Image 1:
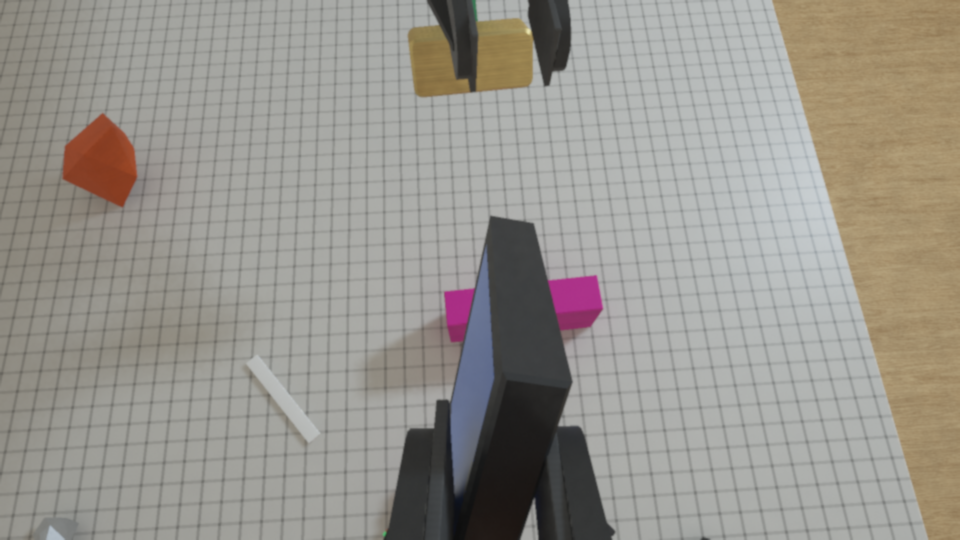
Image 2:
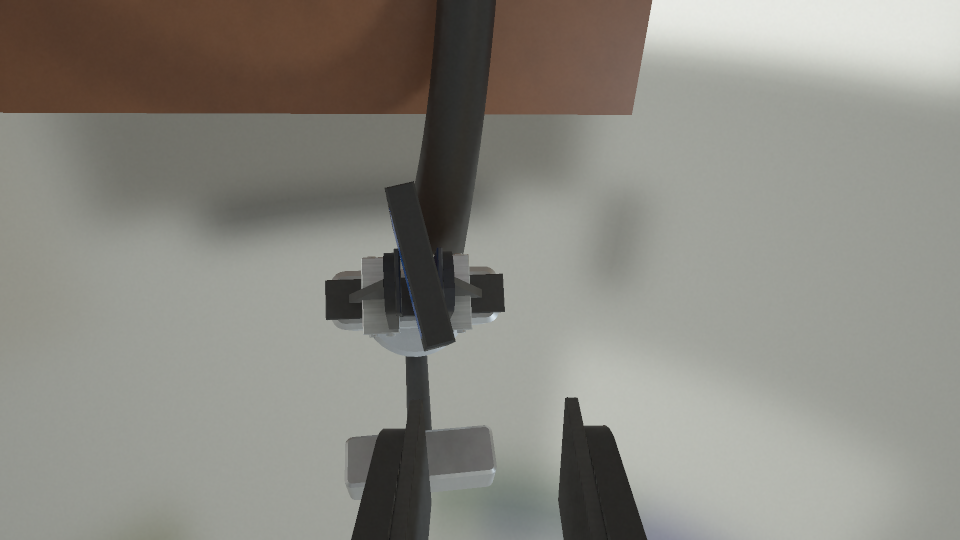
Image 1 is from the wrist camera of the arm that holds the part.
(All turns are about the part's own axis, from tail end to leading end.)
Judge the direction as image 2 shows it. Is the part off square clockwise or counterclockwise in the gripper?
Counterclockwise
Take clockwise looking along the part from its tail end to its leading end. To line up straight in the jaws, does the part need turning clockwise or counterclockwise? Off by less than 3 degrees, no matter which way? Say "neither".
Counterclockwise
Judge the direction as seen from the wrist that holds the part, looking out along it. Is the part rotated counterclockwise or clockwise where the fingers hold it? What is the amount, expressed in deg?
Clockwise, 12 degrees
